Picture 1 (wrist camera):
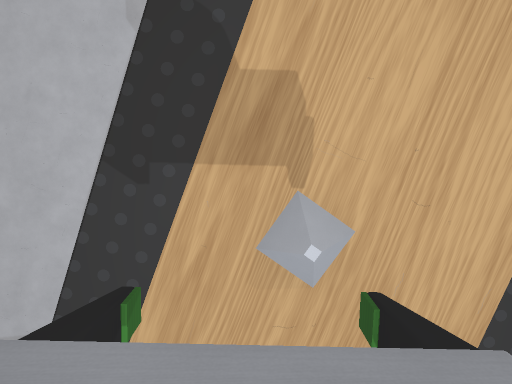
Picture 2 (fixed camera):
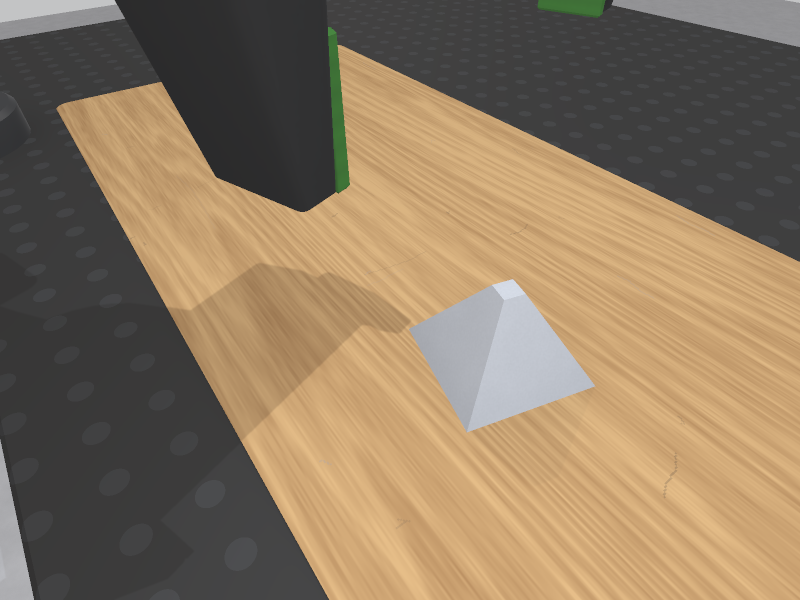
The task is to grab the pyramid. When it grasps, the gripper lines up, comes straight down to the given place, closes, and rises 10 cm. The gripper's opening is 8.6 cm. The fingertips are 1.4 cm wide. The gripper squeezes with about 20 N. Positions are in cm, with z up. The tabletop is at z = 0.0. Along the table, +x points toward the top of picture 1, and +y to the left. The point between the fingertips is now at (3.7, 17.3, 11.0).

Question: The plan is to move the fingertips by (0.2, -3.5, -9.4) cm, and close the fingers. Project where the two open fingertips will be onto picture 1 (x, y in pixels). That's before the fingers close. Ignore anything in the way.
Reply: (239, 240) and (372, 243)

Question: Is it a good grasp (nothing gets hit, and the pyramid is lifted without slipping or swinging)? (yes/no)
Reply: no

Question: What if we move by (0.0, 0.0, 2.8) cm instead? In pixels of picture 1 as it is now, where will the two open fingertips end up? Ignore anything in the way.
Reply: (115, 340) and (383, 346)

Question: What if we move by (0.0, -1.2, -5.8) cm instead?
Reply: (194, 259) and (351, 263)
